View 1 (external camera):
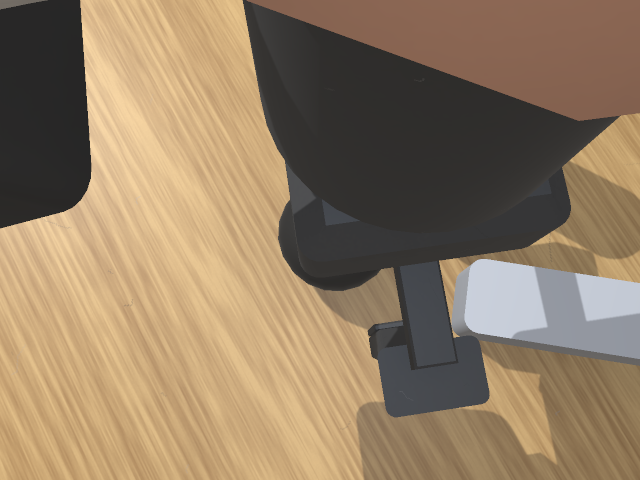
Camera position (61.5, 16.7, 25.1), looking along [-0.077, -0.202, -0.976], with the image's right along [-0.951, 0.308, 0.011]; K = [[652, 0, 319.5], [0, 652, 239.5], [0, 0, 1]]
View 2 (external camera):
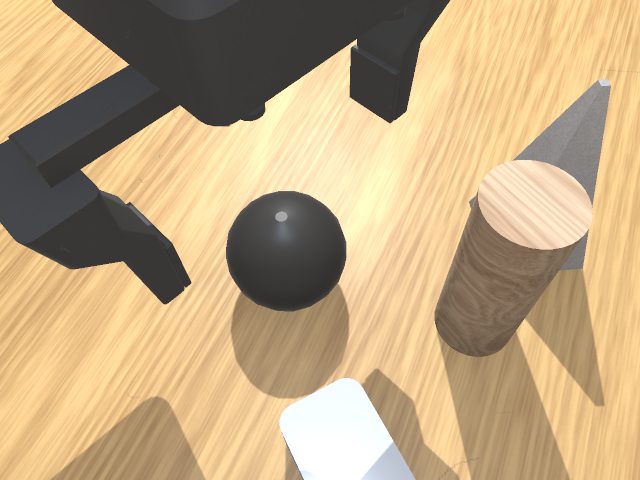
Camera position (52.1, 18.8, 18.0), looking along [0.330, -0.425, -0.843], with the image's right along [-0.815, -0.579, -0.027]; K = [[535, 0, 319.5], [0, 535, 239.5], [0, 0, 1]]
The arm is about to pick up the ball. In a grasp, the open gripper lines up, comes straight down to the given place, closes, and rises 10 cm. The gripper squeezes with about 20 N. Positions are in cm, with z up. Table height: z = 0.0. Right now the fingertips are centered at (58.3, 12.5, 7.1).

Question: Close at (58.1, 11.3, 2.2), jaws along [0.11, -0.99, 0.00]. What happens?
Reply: It's held firmly, and lifts cleanly.
